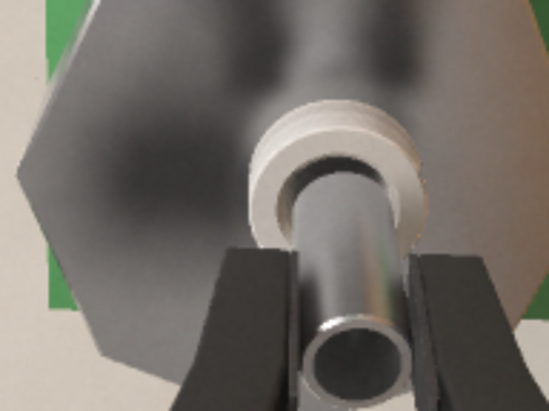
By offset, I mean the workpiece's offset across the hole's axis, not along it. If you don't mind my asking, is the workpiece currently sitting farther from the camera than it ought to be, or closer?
closer
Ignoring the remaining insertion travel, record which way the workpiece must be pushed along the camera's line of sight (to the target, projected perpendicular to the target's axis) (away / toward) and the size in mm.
Away, 3.2 mm
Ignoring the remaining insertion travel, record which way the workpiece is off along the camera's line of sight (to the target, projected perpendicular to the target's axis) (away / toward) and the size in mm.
Toward, 3.2 mm
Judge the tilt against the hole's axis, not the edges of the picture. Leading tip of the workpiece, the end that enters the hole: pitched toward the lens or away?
Toward the lens
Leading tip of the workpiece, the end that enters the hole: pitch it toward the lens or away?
Away
